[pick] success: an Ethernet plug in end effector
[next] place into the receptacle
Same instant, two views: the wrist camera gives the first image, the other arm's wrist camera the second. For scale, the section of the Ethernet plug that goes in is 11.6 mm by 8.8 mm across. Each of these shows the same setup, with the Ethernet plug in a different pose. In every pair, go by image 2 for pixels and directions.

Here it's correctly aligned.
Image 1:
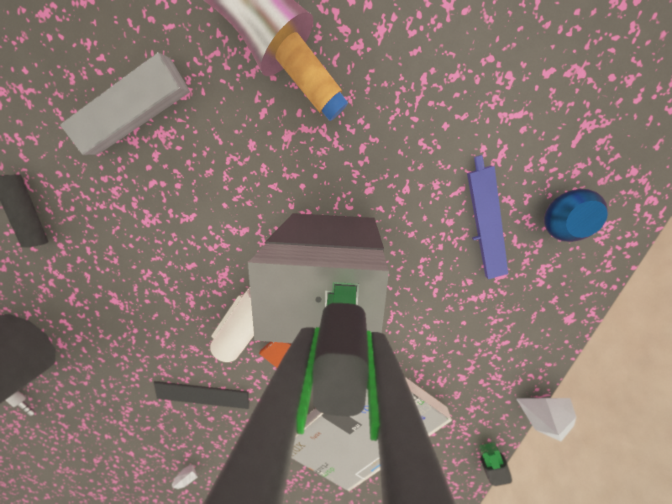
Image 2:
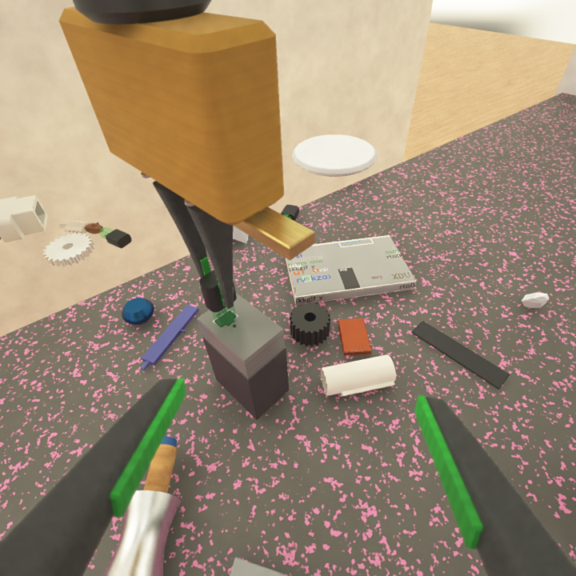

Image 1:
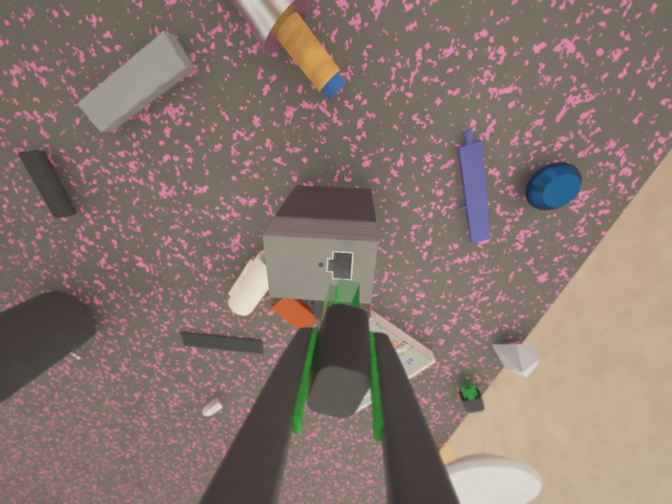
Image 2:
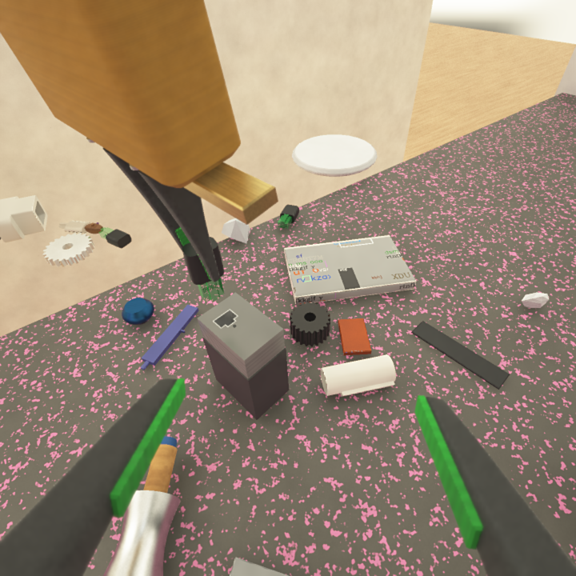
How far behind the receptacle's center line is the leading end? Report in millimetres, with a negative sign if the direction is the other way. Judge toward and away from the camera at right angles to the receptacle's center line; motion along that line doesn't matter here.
-0.3
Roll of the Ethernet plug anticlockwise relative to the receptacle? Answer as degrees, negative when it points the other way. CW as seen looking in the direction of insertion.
-14.4
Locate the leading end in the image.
(212, 294)
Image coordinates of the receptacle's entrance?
(225, 318)
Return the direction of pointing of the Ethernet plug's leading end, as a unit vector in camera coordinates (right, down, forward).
[0.04, 0.72, 0.70]

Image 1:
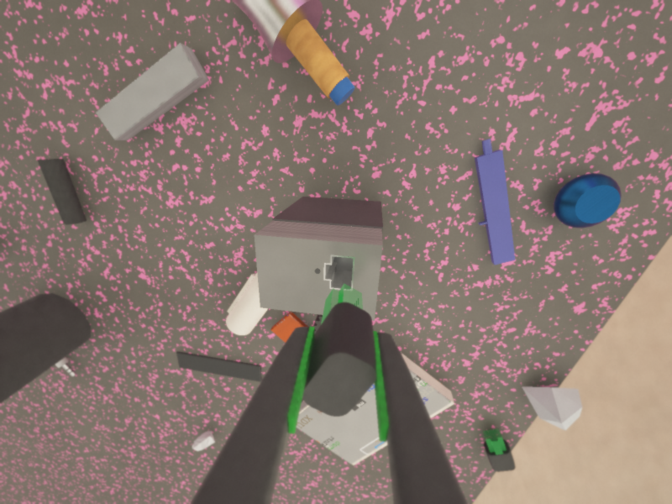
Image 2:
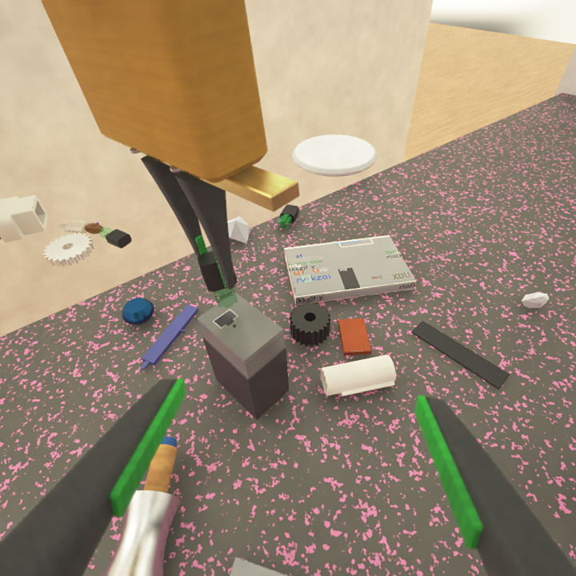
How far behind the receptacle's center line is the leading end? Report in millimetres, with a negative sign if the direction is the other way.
4.4
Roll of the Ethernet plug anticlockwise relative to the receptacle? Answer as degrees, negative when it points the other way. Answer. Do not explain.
-27.6
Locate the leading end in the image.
(227, 301)
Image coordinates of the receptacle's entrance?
(225, 318)
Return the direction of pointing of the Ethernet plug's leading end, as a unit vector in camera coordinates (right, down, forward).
[0.11, 0.74, 0.67]

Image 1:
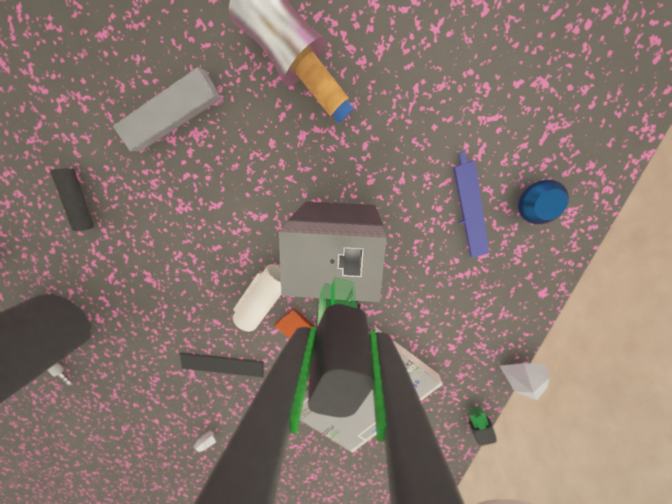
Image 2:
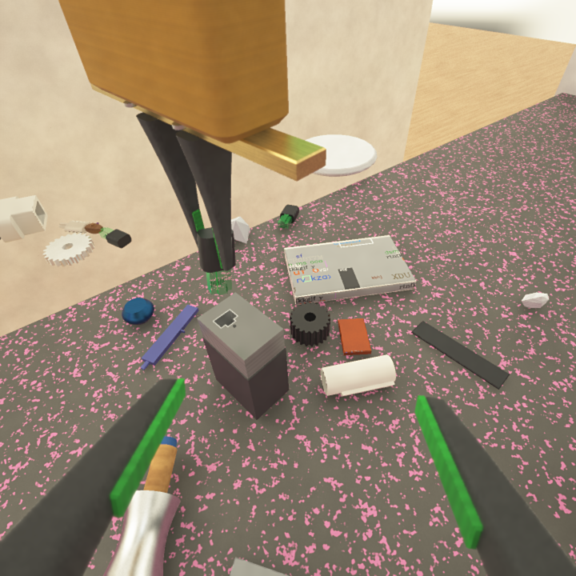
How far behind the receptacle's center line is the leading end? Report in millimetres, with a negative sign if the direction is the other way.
-4.8
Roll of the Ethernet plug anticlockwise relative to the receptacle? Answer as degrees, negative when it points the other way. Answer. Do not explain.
-17.5
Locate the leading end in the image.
(219, 289)
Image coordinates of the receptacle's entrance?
(225, 318)
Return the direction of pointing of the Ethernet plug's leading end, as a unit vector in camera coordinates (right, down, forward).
[-0.04, 0.83, 0.56]

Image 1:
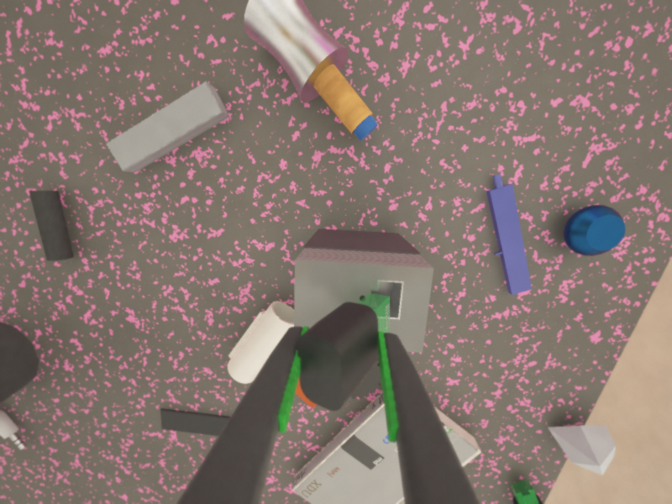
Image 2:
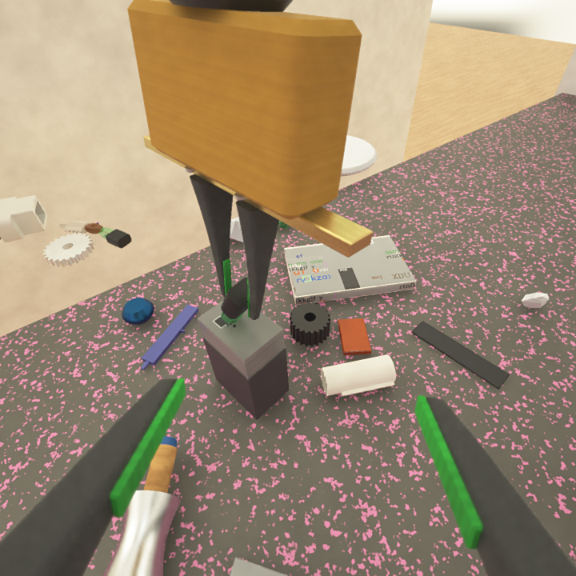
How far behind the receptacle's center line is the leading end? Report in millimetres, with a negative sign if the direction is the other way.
-1.4
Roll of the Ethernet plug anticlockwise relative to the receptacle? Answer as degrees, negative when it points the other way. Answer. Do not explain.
5.5
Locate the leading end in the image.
(231, 314)
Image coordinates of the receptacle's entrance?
(225, 318)
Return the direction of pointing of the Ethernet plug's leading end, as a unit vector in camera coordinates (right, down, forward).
[-0.33, 0.43, 0.84]
